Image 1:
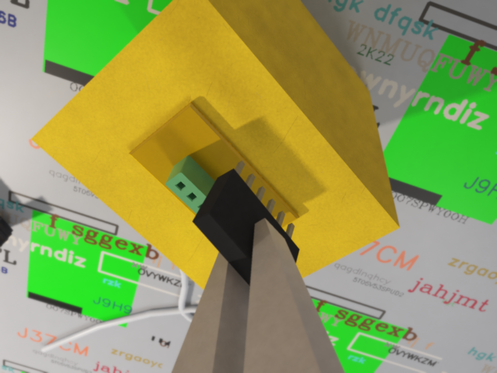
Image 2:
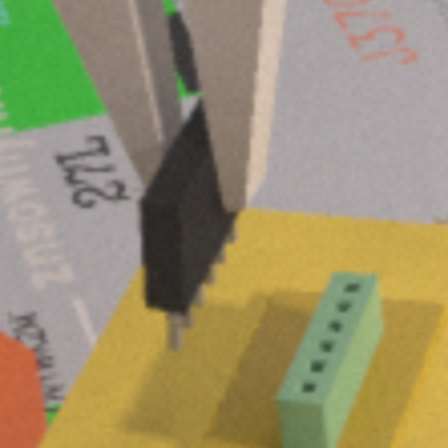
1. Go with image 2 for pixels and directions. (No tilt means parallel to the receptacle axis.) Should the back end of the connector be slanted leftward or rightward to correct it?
It should be slanted leftward.
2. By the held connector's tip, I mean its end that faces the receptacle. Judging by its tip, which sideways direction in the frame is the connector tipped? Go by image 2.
Left
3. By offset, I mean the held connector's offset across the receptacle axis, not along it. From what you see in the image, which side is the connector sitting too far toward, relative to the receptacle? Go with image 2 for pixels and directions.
The left
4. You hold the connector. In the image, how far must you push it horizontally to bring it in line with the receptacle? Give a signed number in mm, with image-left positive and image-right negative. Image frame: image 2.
-17.8 mm
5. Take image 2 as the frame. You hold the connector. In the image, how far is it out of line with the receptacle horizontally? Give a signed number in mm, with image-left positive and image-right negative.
+17.8 mm
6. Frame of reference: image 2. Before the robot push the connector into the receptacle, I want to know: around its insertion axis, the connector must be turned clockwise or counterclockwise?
Counterclockwise
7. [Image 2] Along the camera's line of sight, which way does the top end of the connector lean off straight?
Toward the camera
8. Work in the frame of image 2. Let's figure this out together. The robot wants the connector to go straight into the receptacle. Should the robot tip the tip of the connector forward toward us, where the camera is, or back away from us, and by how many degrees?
Forward toward us, 7 degrees.
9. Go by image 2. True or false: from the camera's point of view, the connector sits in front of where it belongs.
False
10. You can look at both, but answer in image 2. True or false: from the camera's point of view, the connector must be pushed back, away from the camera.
False
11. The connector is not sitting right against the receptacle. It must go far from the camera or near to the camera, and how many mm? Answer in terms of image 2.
Near to the camera, by 11.5 mm.
